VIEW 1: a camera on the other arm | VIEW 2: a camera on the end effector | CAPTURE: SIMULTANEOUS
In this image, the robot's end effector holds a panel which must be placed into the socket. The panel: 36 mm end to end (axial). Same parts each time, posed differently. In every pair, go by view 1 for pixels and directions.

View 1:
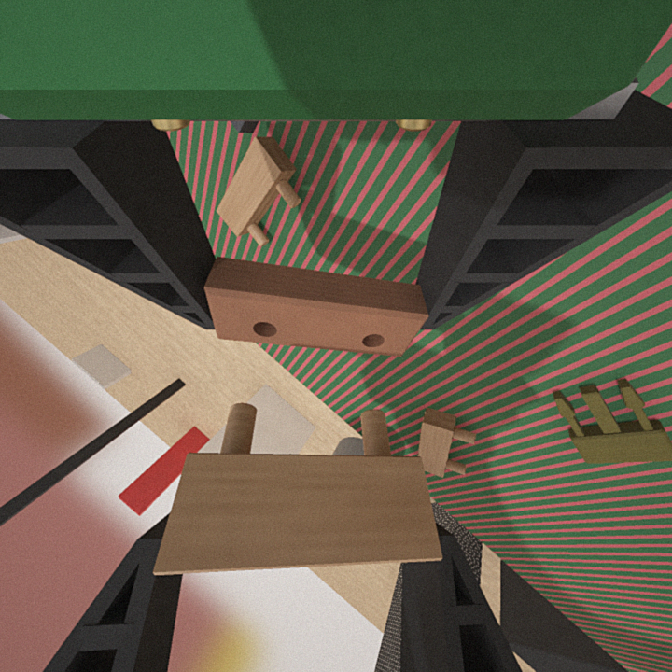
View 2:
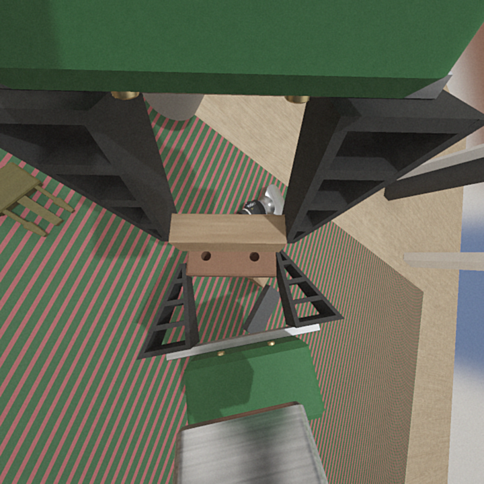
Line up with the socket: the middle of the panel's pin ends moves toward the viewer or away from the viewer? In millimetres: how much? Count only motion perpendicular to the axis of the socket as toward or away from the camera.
Toward, 2 mm

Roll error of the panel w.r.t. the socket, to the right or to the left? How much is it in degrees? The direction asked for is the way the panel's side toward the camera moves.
0°

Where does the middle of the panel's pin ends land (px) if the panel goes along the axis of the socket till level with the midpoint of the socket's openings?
(314, 339)

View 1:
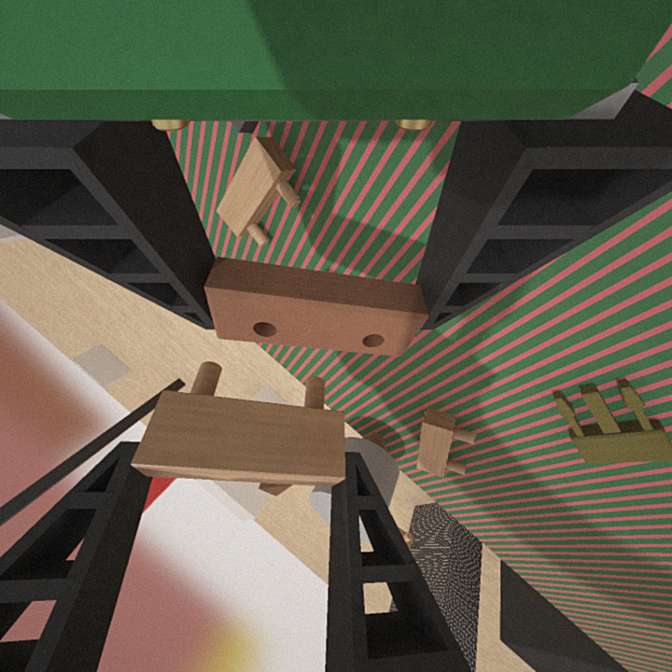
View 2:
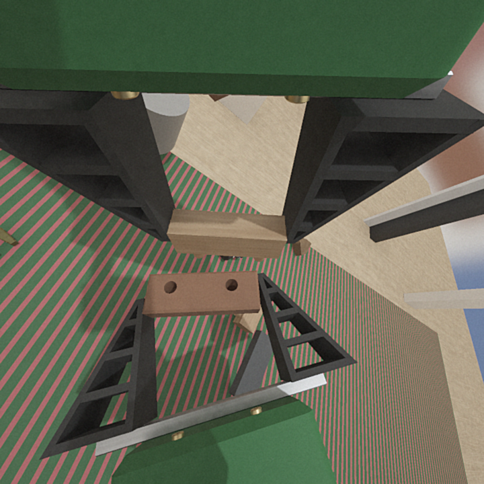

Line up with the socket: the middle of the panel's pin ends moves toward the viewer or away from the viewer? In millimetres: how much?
Toward, 18 mm

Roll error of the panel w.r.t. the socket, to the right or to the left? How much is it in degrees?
Right, 5°

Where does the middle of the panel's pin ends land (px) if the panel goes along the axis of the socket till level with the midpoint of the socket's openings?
(268, 357)

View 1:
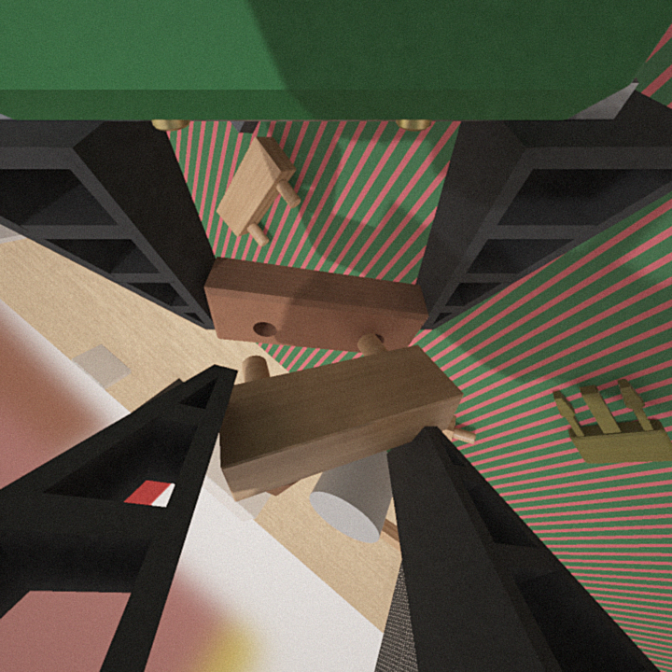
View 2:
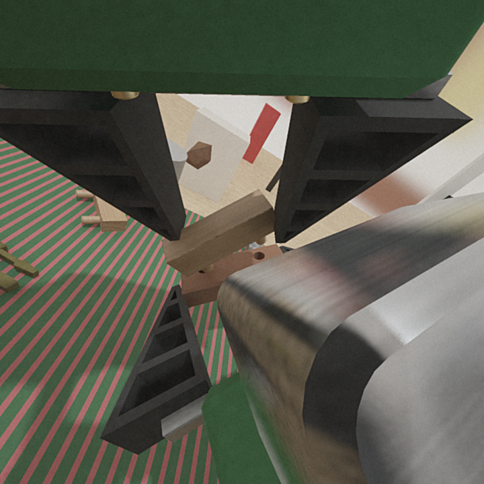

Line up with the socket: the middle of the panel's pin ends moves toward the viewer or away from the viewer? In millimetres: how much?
Away, 1 mm

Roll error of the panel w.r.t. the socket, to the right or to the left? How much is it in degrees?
Left, 5°

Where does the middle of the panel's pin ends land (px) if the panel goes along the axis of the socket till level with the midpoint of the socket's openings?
(314, 332)
